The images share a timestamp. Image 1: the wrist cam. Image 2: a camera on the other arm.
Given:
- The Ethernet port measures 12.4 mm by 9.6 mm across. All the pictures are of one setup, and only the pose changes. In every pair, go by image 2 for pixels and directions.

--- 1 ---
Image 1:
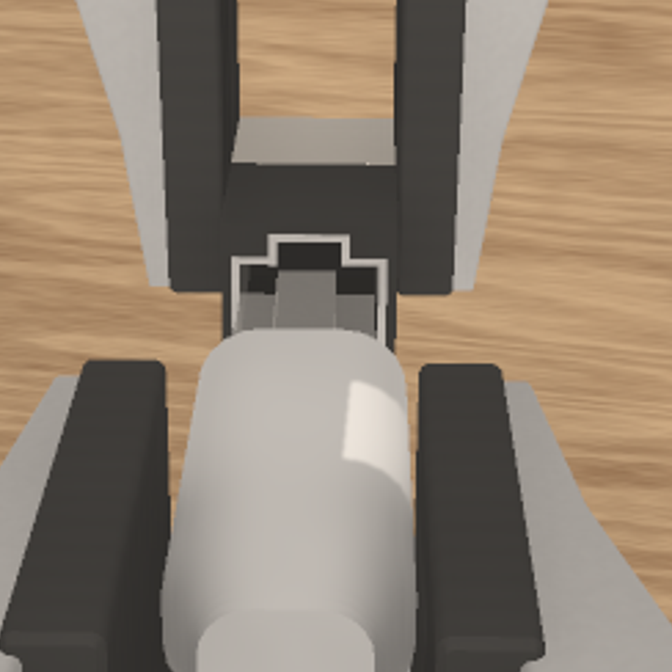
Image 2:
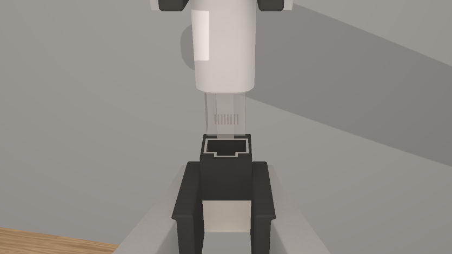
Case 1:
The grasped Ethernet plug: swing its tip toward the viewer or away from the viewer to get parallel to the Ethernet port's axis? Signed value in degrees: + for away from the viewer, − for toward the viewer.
0.0
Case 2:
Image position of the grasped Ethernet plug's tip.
(226, 130)

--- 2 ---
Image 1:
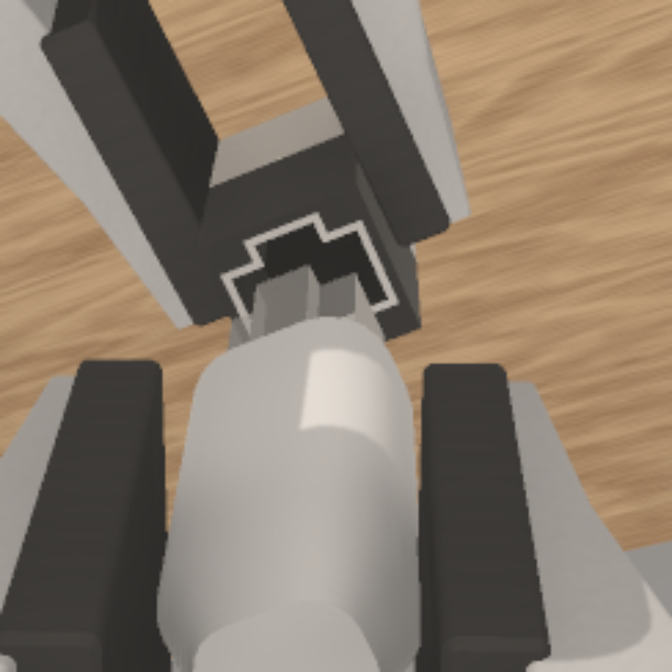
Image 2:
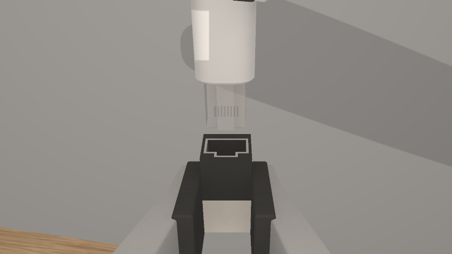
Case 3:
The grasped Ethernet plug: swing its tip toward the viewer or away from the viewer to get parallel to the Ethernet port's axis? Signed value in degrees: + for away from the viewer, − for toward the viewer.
0.0
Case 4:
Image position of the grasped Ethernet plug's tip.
(226, 122)

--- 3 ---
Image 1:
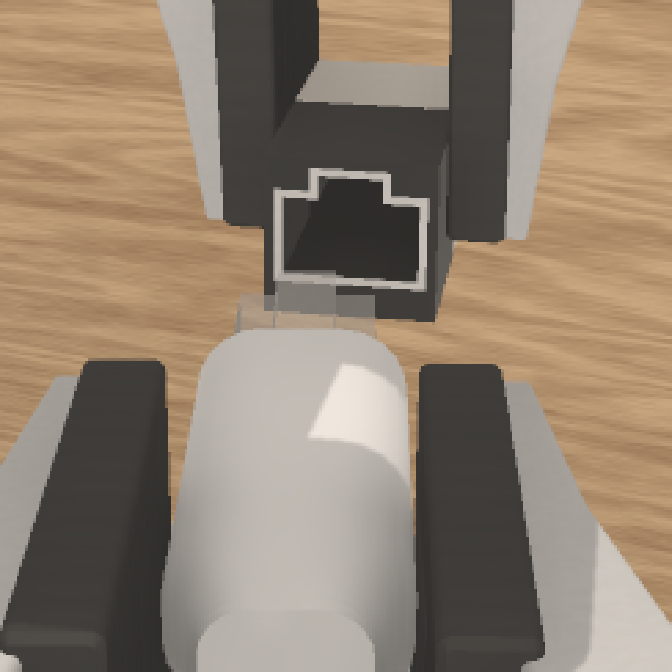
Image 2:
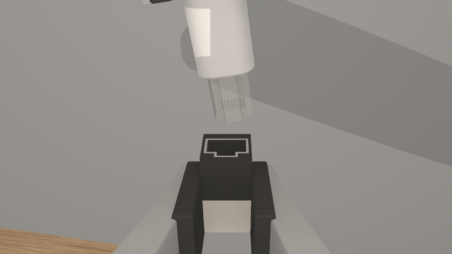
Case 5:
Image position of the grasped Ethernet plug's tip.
(234, 114)
